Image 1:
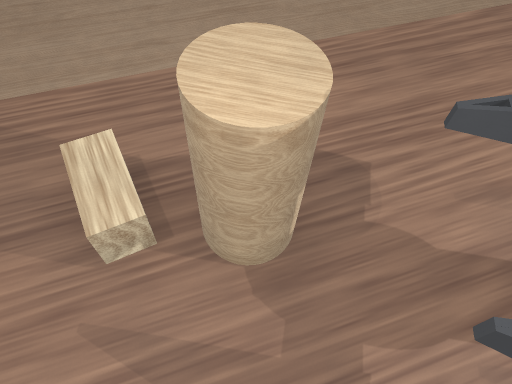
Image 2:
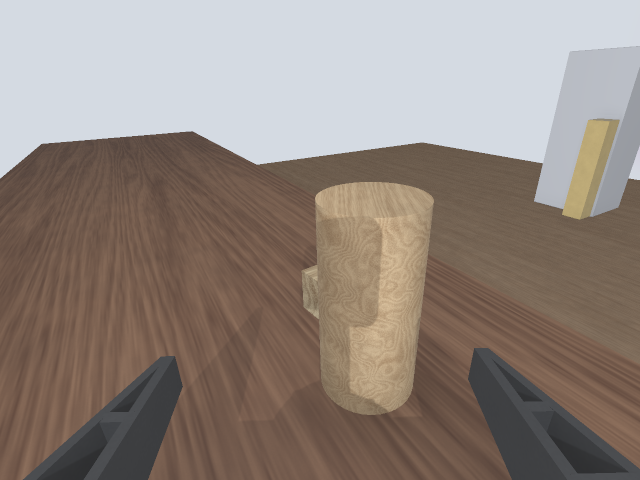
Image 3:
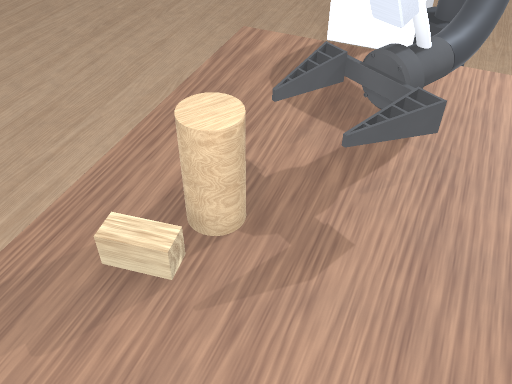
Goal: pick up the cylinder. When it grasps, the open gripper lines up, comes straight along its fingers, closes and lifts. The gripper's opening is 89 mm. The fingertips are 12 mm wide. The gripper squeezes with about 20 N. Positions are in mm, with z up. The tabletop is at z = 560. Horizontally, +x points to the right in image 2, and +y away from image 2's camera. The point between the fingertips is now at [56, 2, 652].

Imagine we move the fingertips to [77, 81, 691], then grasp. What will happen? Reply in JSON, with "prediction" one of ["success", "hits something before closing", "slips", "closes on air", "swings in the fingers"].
{"prediction": "closes on air"}

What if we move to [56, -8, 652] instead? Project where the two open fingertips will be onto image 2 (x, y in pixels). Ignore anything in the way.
[164, 400] and [486, 392]

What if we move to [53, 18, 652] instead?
[187, 336] and [444, 329]
